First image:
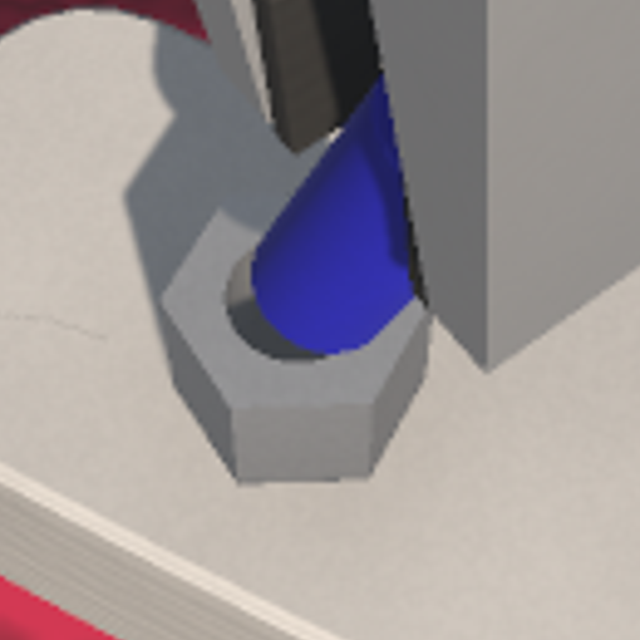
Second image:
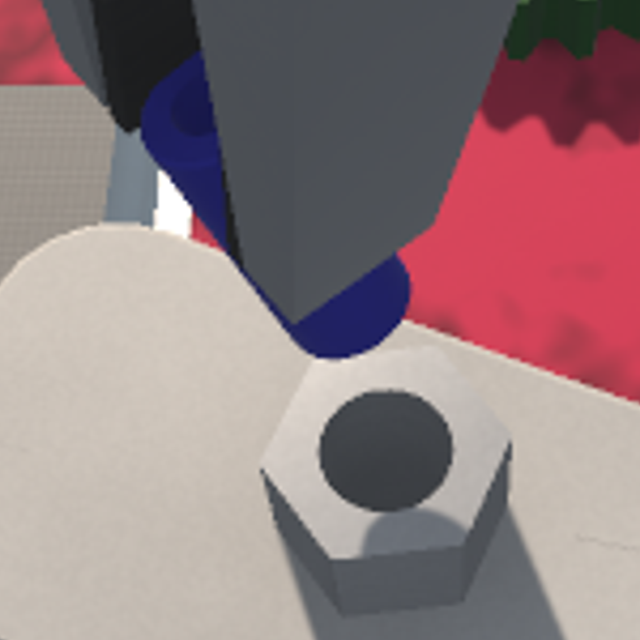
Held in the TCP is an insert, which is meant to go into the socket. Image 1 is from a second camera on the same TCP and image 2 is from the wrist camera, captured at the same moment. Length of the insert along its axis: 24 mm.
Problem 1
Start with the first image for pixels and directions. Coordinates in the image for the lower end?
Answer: (324, 281)

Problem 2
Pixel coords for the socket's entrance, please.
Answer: (297, 296)

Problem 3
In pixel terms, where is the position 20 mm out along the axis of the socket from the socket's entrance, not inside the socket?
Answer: (295, 146)

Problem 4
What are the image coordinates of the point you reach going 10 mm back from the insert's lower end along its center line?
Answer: (376, 220)

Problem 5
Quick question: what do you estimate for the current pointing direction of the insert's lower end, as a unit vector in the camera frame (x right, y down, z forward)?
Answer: [-0.34, 0.45, 0.83]

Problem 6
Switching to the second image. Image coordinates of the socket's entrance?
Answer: (385, 449)

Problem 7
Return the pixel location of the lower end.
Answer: (347, 301)

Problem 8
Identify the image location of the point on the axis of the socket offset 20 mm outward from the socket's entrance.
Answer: (374, 329)

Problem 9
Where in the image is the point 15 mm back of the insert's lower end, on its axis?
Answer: (263, 181)

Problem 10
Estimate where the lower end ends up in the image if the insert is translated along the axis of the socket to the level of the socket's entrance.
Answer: (357, 382)

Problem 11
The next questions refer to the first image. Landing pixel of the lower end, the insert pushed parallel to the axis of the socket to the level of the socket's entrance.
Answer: (323, 372)

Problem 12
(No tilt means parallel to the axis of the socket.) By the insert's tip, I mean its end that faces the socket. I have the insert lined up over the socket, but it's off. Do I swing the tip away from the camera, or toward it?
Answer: Toward the camera.

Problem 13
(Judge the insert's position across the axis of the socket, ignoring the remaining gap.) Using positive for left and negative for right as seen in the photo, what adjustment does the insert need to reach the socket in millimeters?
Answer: +1.8 mm

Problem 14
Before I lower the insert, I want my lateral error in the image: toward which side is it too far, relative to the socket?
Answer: The right.

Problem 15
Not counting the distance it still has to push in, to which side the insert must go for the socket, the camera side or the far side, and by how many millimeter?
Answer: To the far side, 5.9 mm.

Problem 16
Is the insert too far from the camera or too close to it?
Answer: Too close to the camera, by 5.9 mm.

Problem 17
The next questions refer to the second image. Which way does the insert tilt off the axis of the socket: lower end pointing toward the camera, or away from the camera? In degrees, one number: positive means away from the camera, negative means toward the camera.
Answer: -6

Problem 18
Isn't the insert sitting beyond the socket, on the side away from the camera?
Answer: Yes

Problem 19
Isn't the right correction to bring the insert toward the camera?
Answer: Yes

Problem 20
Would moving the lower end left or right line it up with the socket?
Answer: right

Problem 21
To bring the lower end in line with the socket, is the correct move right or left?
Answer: right
